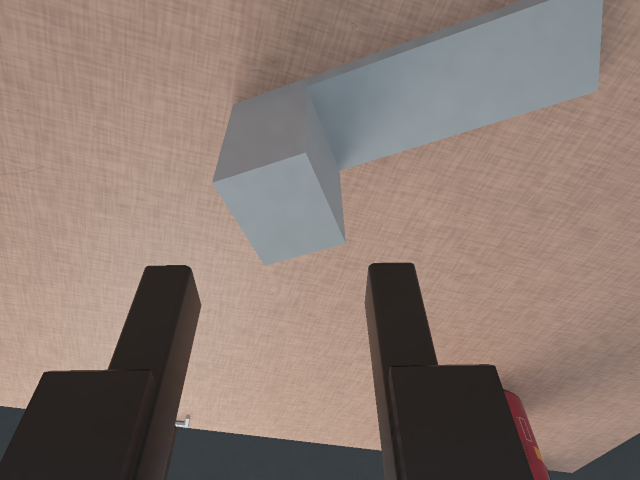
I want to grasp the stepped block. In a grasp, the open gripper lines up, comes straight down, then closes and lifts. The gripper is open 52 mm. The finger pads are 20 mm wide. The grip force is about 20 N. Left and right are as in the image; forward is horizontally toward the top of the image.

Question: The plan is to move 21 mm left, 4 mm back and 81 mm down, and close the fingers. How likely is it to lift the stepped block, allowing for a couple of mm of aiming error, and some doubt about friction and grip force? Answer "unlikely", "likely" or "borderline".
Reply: unlikely

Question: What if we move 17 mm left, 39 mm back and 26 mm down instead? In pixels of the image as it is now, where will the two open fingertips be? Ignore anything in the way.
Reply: (183, 303) and (311, 301)

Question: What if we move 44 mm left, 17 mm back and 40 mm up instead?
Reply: (16, 442) and (211, 439)

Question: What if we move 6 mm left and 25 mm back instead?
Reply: (192, 335) and (343, 332)

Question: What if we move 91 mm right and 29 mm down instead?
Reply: (468, 222) and (613, 220)
